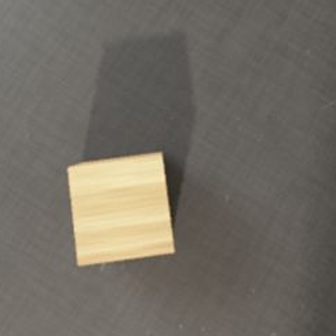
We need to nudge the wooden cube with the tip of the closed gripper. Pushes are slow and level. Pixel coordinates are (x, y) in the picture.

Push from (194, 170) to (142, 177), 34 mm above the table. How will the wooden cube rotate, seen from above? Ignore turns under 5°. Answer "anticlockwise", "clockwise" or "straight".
anticlockwise

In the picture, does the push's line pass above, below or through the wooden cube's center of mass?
Above it

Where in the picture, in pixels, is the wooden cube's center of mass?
(123, 203)
